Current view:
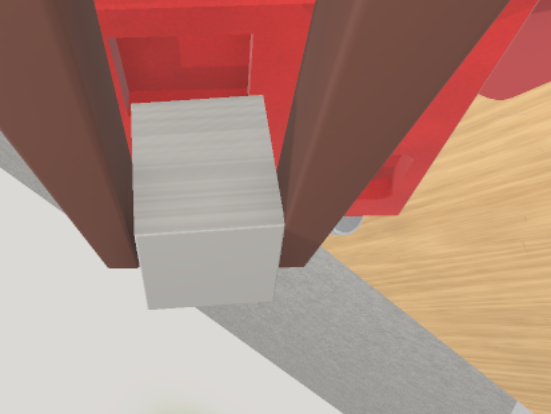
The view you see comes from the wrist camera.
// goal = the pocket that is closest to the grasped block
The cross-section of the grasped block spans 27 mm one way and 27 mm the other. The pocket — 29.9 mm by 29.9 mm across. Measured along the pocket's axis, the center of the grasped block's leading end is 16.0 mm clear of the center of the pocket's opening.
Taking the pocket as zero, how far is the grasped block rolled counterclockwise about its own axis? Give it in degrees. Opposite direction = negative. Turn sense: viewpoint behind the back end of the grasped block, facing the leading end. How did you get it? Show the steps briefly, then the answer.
Across its leading end, its midline runs from (137, 149) to (259, 141)
Matched to the pocket, that would run from (137, 150) to (259, 140)
So it's rolled about 2° clockwise
Answer: -2
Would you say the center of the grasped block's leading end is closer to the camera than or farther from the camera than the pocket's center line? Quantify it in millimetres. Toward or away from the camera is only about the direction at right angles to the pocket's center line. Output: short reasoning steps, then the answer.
Leading end at (198, 145), pocket at (184, 79)
Gap along the axis ≈ 16.0 mm
Pushed straight in, it lands at (198, 82)
Its miss has a component of 2.8 px farther from the camera
Scale that way ≈ 2.59 px/mm
Offset = 2.8 / 2.59 = 1.1 mm
Answer: 1.1 mm farther
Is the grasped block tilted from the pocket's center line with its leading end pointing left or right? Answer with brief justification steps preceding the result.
Leading end at (198, 145)
30 mm back along its center line: (209, 257)
If it were straight, that would be at (198, 274)
The difference has a component of 9.8 px right
At about 4.91 px/mm, that's 9.8 / 4.91 = 2.0 mm
Its back end leans asin(2.0 / 30) = 4° that way, so its leading end points left
Answer: left
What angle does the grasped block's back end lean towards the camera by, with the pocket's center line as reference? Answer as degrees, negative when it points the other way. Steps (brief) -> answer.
If it were straight, the grasped block would be seen about 61° from end-on
It's seen about 46° from end-on
Its back end leans 61 - 46 = 15° closer to the camera, so its leading end points farther from the camera
Answer: 15
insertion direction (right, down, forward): [0.00, -0.96, 0.27]
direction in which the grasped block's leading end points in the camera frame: [-0.07, -0.86, 0.51]
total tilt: 16°
